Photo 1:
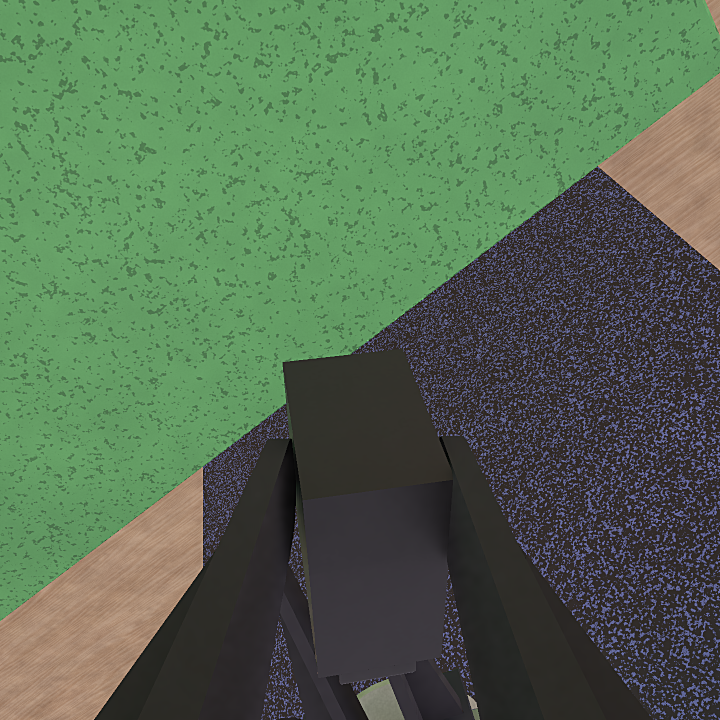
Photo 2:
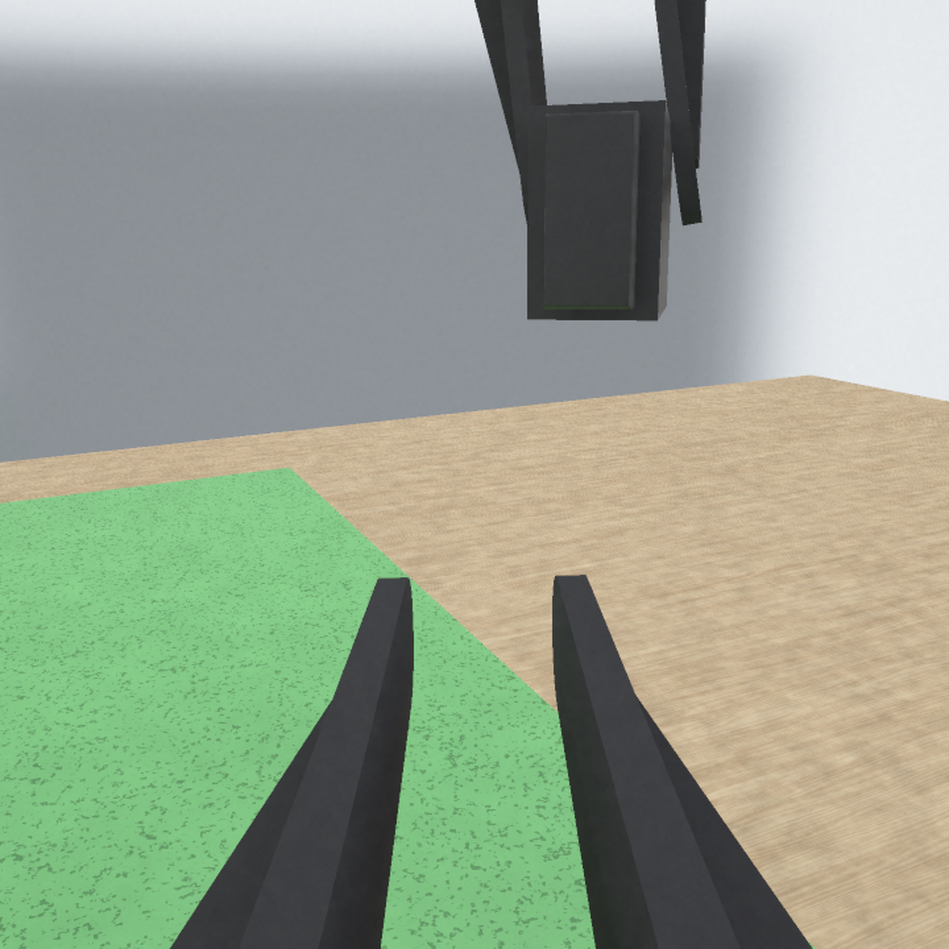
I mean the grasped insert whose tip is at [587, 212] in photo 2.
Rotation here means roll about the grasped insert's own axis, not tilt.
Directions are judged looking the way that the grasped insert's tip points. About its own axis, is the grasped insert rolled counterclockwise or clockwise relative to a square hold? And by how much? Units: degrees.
10 degrees counterclockwise
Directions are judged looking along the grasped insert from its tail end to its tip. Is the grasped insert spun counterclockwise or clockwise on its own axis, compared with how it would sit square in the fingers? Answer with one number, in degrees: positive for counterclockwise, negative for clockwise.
10
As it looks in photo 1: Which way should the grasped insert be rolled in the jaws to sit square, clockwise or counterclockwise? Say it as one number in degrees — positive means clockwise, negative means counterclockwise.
10
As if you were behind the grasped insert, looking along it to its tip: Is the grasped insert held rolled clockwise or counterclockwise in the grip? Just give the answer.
Counterclockwise
